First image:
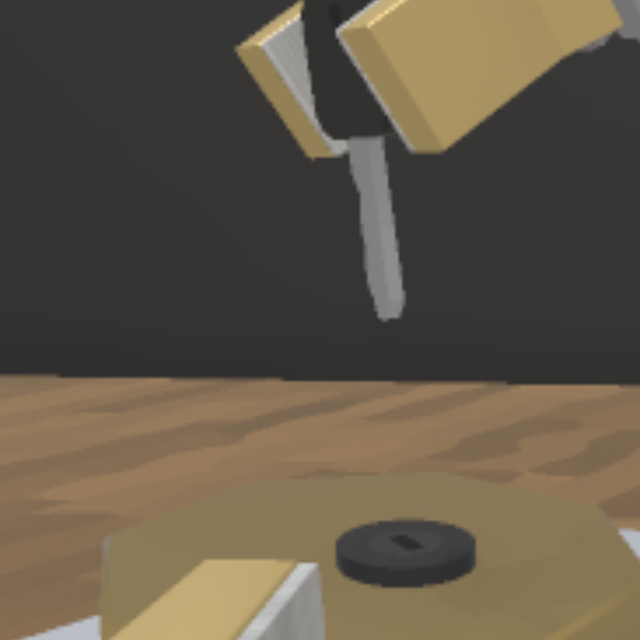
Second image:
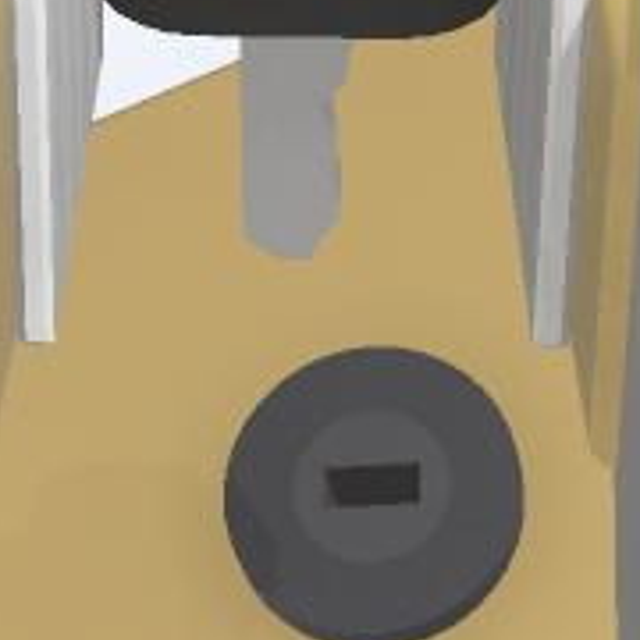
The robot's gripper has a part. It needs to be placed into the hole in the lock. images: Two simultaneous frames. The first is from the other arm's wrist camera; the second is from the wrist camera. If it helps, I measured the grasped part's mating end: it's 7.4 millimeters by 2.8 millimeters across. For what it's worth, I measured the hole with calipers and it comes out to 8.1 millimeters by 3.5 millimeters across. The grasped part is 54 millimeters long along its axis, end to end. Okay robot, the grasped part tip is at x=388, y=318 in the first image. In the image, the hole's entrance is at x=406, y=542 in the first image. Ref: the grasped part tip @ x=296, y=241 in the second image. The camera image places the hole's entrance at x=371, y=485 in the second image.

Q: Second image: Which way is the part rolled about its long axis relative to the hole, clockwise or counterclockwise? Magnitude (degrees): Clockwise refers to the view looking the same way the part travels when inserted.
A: 0 deg
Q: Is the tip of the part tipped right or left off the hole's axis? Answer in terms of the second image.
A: Left
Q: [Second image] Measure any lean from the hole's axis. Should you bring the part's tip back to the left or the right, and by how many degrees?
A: The right, 9°
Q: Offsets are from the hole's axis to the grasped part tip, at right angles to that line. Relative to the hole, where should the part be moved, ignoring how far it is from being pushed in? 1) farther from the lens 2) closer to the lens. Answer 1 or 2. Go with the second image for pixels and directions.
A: 2
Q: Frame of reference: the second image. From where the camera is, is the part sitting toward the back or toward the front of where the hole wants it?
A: back
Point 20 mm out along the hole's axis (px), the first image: x=402, y=439
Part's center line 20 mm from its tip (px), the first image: x=372, y=199
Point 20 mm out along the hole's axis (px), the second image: x=339, y=390
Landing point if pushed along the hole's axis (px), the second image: x=370, y=466
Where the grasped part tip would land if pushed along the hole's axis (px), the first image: x=398, y=544
